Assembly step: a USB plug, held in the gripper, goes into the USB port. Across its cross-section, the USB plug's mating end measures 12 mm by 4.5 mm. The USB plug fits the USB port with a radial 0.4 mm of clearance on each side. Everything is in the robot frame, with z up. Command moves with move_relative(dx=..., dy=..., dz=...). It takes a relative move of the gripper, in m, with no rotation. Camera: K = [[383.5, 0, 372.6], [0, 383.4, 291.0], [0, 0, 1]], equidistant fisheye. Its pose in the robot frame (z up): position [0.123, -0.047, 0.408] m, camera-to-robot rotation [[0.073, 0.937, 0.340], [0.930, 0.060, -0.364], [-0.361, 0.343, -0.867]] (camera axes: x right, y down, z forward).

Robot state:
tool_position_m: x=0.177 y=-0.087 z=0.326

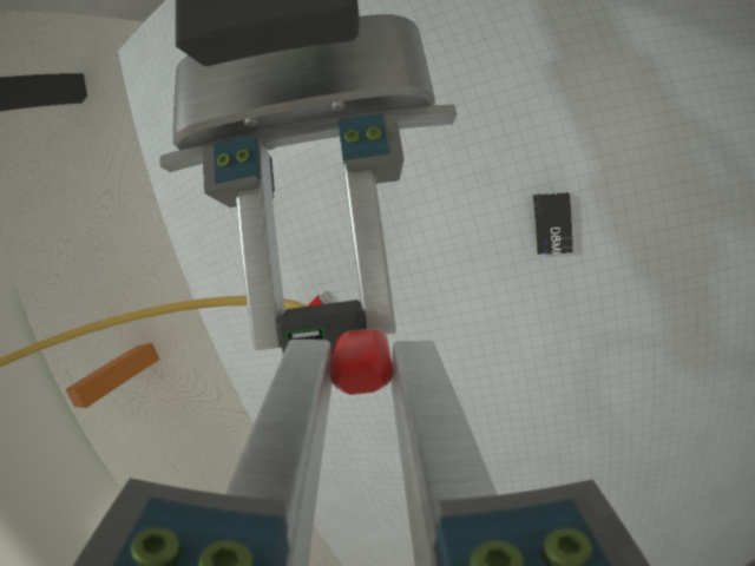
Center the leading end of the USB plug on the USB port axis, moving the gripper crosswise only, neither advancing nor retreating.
move_relative(dx=0.000, dy=-0.019, dz=0.008)

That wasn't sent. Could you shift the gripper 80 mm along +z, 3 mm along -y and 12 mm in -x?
move_relative(dx=-0.012, dy=-0.003, dz=0.080)
